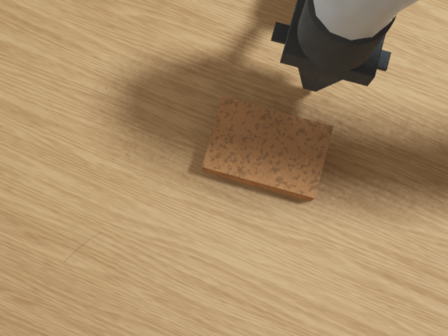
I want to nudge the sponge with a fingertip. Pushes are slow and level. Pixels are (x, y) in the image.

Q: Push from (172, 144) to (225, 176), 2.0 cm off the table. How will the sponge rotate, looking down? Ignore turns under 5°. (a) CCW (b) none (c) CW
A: a
